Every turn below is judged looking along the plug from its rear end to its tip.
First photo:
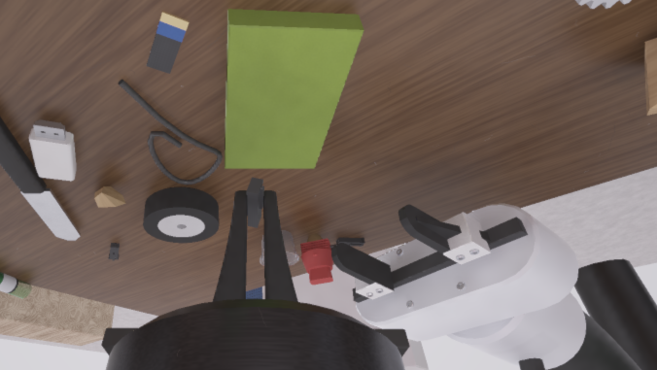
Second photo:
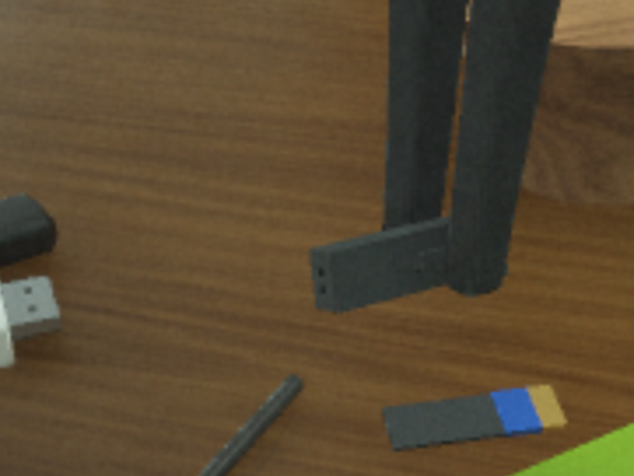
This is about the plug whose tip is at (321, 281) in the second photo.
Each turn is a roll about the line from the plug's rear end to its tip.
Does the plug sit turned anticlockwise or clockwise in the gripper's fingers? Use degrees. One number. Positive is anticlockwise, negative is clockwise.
-15
